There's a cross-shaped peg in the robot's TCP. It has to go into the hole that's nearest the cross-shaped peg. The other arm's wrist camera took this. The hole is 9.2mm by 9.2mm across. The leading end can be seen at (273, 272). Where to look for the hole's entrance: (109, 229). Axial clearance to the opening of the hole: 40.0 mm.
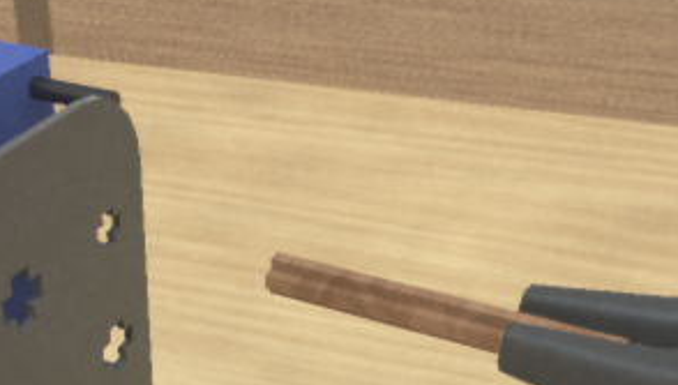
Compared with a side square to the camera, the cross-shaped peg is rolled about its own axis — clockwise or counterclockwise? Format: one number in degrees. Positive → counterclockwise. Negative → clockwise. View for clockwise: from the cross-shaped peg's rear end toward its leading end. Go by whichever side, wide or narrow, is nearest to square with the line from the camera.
+34
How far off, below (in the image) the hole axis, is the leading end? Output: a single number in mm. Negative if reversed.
-0.1
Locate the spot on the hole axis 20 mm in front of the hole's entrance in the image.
(188, 250)
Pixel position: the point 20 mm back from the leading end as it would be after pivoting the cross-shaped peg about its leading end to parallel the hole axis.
(366, 296)
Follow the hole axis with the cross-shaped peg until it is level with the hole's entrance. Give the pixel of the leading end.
(108, 229)
